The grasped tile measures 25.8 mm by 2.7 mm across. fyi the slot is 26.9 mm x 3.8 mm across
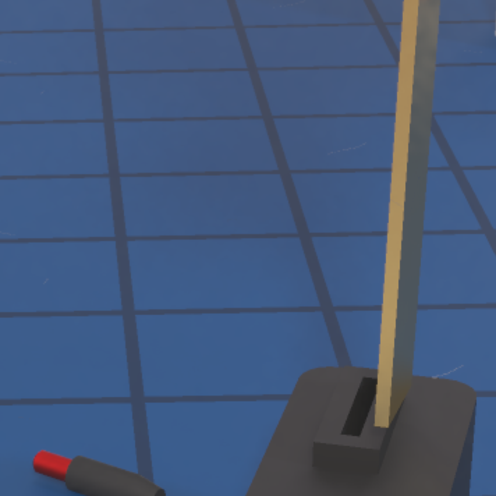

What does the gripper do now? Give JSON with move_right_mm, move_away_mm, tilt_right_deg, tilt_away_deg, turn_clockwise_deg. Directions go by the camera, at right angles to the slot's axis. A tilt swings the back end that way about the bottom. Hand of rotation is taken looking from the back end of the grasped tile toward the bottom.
{"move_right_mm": -6.2, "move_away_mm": 6.4, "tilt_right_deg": -1, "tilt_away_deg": -6, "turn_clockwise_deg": -2}
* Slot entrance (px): (361, 405)
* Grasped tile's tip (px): (393, 406)
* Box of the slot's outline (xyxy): [340, 376, 381, 436]
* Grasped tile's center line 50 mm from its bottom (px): (411, 157)
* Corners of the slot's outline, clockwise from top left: (363, 376), (381, 378), (359, 436), (340, 434)
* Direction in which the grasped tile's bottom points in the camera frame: [0.00, 0.95, 0.32]
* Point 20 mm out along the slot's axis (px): (366, 314)
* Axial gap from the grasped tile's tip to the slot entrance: 3.5 mm
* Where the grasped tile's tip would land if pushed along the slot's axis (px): (392, 422)
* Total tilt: 6.5 degrees
